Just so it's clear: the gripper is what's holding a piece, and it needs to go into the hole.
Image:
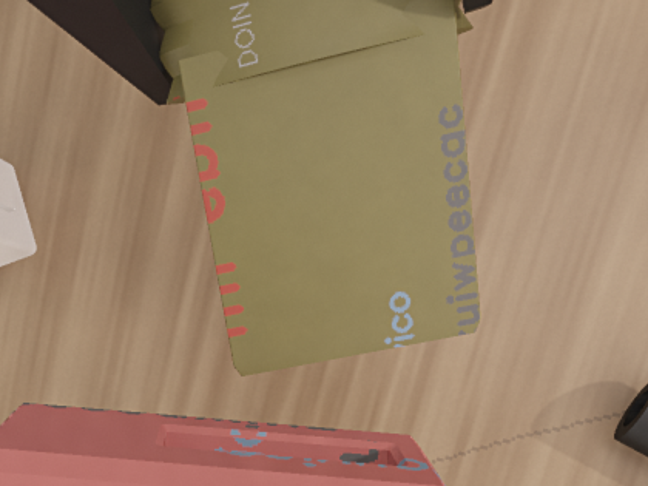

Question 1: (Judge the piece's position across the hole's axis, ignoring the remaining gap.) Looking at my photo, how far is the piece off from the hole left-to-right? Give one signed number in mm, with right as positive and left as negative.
+7 mm
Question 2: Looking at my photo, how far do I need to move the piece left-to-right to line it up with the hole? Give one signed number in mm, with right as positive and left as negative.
-7 mm
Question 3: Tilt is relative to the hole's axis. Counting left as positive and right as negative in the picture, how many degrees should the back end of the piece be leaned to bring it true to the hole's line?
-16°
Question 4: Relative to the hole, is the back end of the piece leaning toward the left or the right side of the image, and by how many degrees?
Toward the left side, 16 degrees
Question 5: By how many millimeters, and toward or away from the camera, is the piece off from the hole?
3 mm away from the camera.
